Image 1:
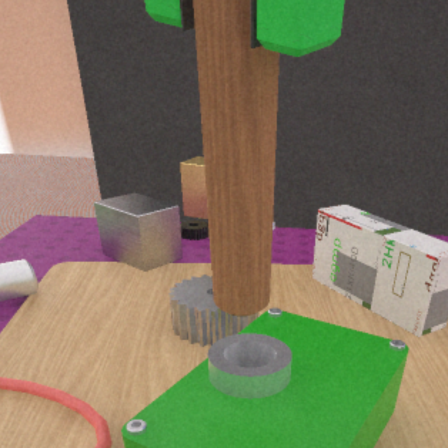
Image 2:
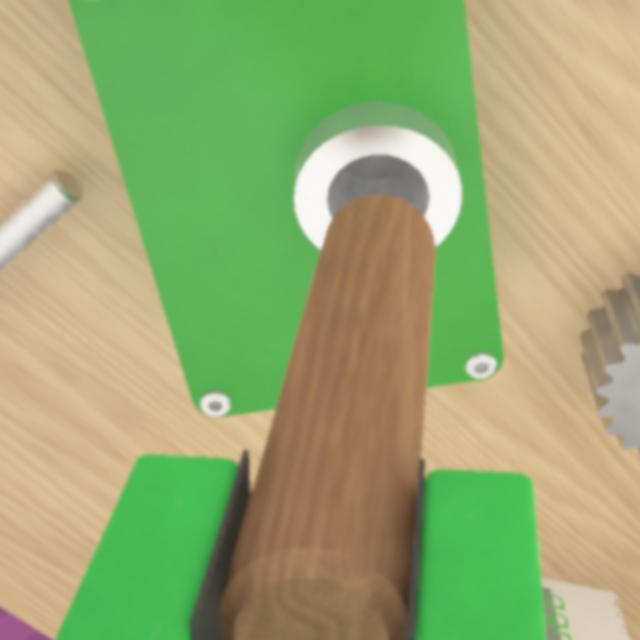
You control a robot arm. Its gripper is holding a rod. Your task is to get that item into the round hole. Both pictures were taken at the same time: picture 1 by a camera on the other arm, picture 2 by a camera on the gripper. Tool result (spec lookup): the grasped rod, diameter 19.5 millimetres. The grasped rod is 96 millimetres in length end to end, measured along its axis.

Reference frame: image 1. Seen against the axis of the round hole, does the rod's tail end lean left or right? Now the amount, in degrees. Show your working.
Leading end at (241, 302)
50 mm back along its center line: (239, 148)
If it were straight, that would be at (241, 137)
The difference has a component of 1.3 px left
At about 3.62 px/mm, that's 1.3 / 3.62 = 0.4 mm
Its tail end leans asin(0.4 / 50) = 0° that way
=> 0°
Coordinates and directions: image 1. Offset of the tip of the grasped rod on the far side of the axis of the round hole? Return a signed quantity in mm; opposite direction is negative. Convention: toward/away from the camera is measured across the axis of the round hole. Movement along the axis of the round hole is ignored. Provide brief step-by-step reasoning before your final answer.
Image 1: leading end at (241, 302), round hole at (250, 353)
Image 2: leading end at (380, 241), round hole at (378, 199)
Let g be the gap along the axis, d the offset away from image 1's camera, and s the offset to the right in image 1
s ≈ -3.1 mm
In image 1 it looks 17.6 mm out along the axis: 0.86 g + 0.51 d = 17.6
In image 2 it looks -0.2 mm across the axis (right is positive): 0.56 d - 0.83 s = -0.2
Solving: g = 23.4 mm, d = -5.0 mm
=> -5.0
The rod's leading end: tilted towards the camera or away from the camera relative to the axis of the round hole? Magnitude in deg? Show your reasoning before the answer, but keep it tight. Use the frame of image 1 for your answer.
If it were straight, the rod would be seen about 65° from end-on
It's seen about 54° from end-on
Its tail end leans 65 - 54 = 11° towards the camera, so its leading end points away from the camera
=> Away, 11°
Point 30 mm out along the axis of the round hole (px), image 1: (250, 278)
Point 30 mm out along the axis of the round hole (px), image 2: (386, 290)
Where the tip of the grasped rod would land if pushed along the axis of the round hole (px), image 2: (374, 173)
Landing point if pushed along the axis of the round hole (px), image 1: (242, 360)
